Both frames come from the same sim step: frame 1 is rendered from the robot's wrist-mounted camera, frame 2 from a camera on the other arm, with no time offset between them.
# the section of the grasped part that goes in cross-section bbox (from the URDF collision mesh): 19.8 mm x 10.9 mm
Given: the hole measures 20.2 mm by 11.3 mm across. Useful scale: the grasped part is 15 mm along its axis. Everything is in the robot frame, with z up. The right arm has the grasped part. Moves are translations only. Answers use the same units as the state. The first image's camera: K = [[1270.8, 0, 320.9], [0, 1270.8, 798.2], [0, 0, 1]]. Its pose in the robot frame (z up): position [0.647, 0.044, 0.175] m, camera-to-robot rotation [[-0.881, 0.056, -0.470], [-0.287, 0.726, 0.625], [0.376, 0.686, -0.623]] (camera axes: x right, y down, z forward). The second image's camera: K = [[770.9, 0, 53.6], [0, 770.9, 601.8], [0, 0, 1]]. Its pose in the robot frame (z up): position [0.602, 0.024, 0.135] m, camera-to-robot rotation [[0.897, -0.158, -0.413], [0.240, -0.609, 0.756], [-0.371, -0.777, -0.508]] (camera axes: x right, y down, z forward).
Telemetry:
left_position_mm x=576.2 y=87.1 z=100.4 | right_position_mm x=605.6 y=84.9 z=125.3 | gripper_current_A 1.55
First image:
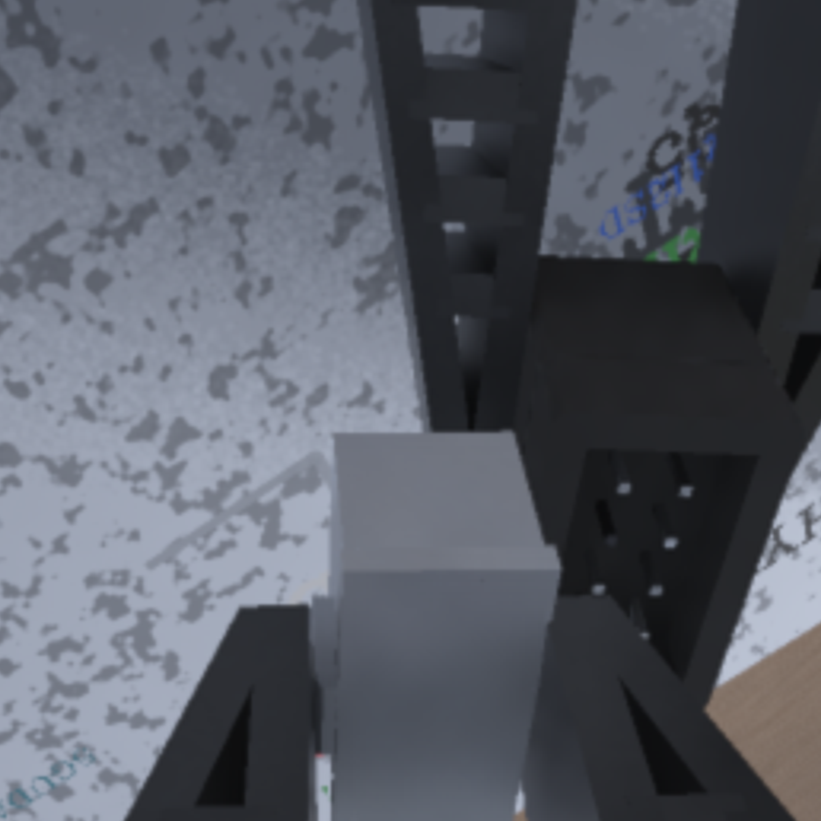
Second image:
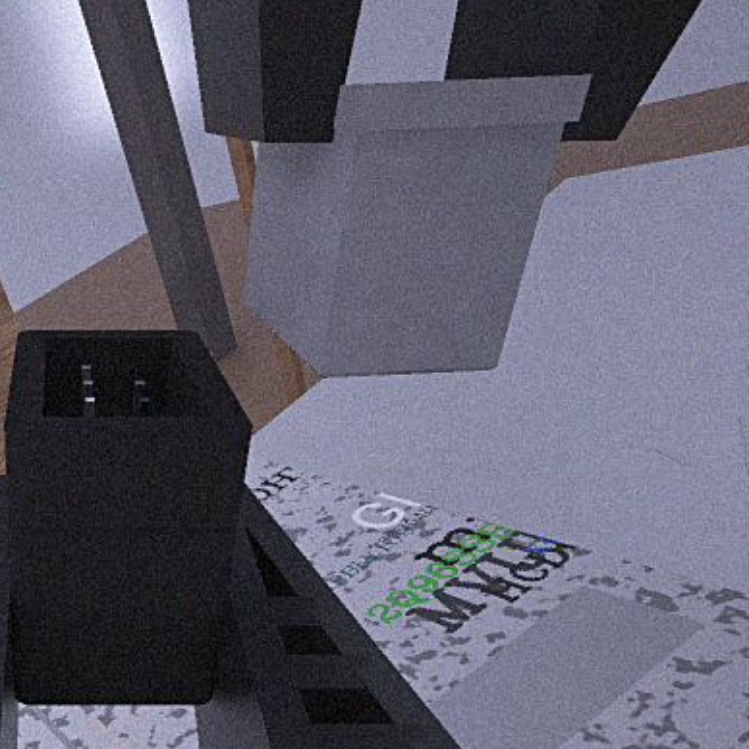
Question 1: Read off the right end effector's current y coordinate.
84.9 mm
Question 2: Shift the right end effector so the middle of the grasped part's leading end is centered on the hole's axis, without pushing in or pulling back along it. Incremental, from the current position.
x=-15.6 y=-0.9 z=6.1
